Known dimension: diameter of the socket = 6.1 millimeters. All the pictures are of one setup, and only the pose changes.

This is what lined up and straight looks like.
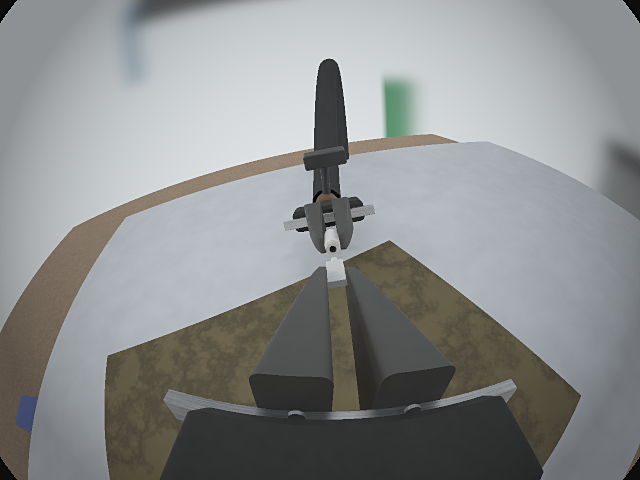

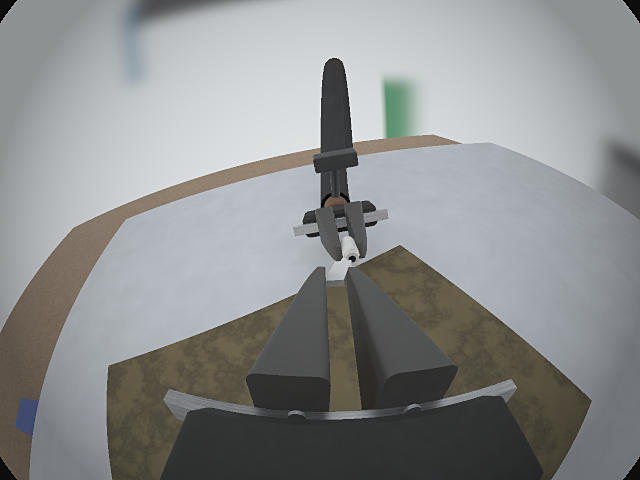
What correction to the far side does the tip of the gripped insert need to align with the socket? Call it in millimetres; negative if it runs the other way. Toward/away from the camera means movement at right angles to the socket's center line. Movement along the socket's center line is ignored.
4.2

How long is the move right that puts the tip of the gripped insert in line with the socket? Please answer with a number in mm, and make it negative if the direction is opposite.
6.3

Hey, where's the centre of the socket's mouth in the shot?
(352, 259)

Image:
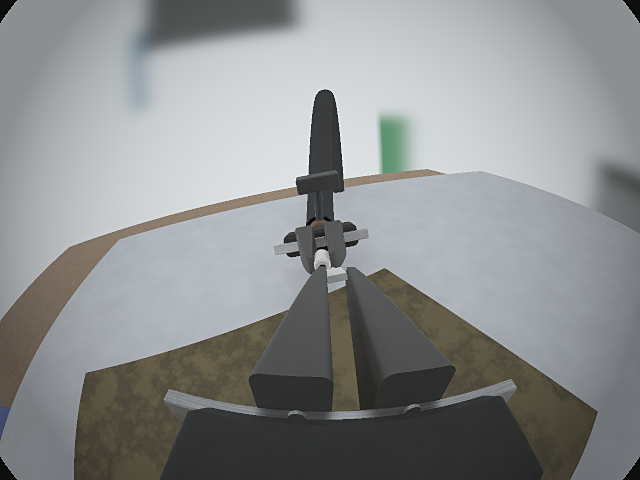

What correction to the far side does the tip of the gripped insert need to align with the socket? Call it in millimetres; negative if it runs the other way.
-2.0

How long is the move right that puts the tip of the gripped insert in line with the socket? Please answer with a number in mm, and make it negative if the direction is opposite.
-8.0

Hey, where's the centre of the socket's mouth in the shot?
(322, 268)

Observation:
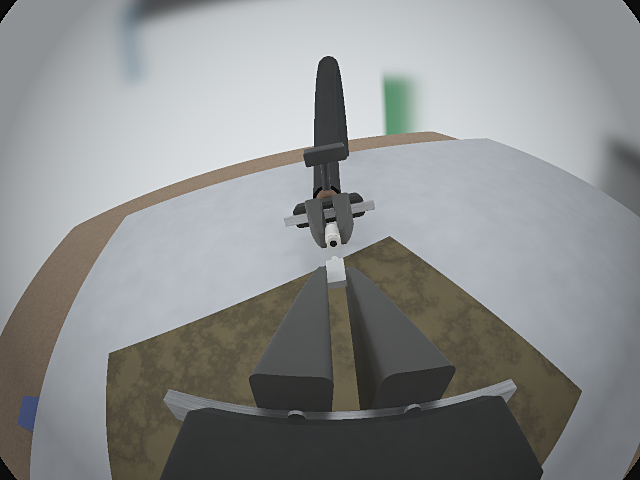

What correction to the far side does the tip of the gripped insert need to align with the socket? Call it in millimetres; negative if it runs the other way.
-2.9

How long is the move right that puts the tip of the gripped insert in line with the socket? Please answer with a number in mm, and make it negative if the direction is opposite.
0.6

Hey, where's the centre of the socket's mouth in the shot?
(333, 243)

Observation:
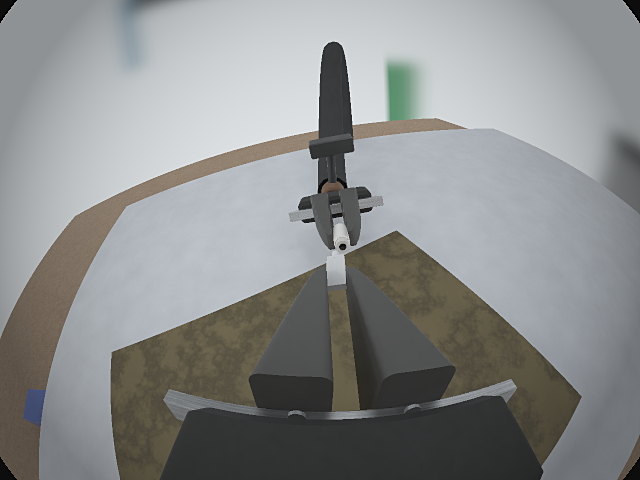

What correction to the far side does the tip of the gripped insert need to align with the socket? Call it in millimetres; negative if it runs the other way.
3.0

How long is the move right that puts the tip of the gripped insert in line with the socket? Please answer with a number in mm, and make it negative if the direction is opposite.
6.4

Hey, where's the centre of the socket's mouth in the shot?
(342, 246)

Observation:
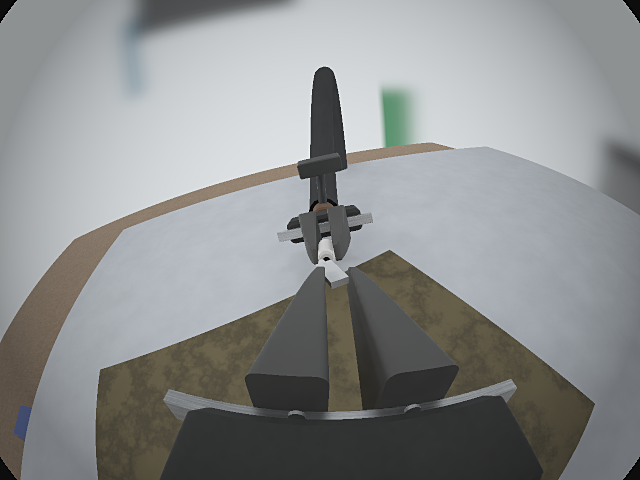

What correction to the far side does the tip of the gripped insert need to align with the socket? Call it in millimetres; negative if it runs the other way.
1.1

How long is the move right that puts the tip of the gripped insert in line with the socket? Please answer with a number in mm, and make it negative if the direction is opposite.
4.4

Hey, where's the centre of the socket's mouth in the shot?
(326, 260)

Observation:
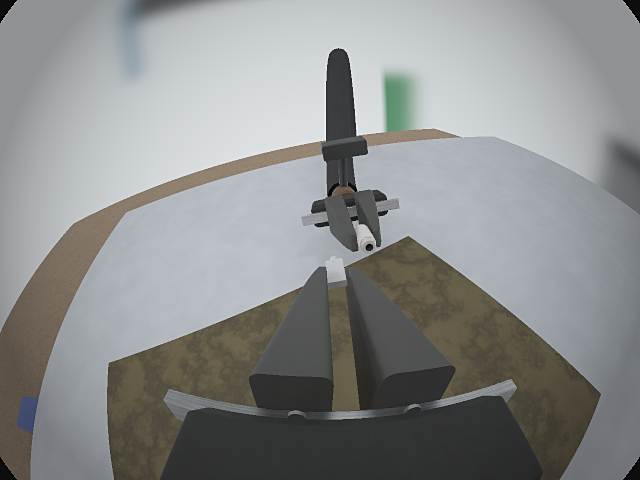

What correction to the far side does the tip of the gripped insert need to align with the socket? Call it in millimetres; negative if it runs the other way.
-0.4

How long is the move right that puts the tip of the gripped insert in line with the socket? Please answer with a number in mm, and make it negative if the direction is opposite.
29.5

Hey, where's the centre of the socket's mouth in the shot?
(369, 247)

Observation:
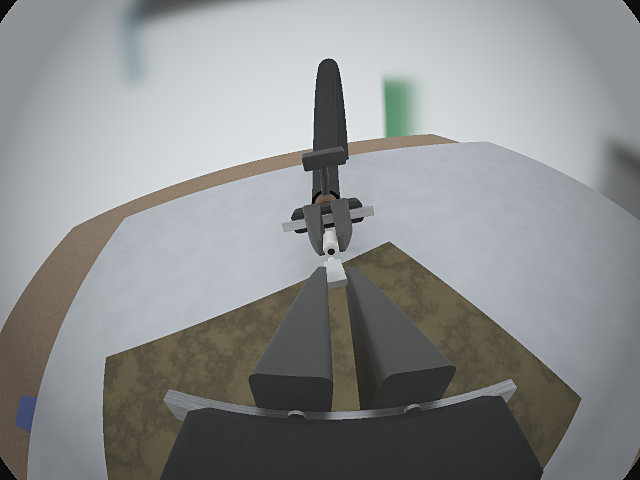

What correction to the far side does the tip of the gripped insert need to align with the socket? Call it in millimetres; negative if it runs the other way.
1.0

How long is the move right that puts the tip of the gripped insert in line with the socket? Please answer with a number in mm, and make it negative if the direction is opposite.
0.7

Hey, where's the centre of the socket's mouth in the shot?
(331, 251)
